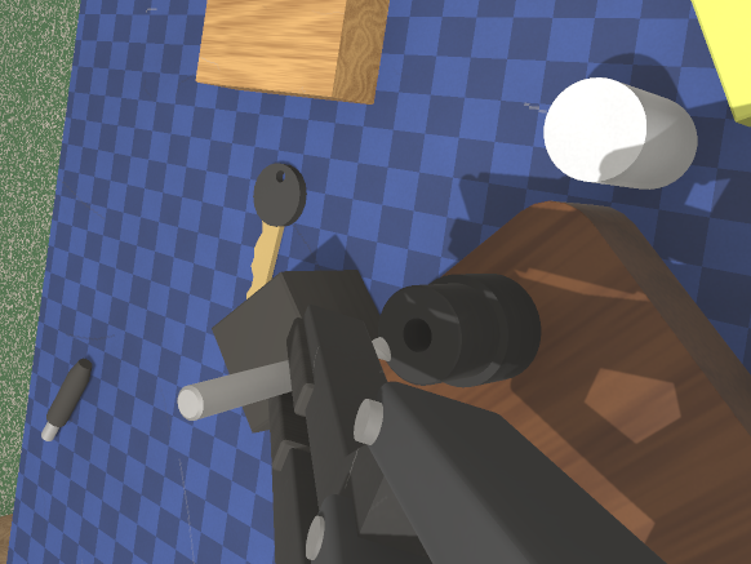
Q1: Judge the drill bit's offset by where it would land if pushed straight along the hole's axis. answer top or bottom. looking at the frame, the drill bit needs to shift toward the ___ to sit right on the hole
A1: top
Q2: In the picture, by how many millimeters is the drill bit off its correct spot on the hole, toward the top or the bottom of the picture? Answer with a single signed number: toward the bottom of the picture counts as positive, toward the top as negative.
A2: +2.0 mm
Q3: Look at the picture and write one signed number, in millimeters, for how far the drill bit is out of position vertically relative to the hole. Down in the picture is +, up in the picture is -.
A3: +2.0 mm
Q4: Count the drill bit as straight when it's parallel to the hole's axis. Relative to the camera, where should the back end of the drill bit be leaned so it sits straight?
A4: Away from the camera
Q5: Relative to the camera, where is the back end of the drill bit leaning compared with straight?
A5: Toward the camera
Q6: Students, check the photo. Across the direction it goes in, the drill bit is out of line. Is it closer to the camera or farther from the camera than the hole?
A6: Farther
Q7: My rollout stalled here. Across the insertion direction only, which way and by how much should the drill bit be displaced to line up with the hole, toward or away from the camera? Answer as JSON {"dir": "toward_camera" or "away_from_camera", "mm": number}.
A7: {"dir": "toward_camera", "mm": 1.4}
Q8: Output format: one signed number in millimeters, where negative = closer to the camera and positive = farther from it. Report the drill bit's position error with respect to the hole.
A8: 1.4
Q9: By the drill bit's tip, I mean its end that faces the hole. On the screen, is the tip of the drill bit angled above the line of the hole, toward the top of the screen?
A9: Yes
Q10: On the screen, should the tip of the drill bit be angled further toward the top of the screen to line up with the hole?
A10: No
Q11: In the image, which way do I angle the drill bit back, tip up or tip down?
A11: Tip down
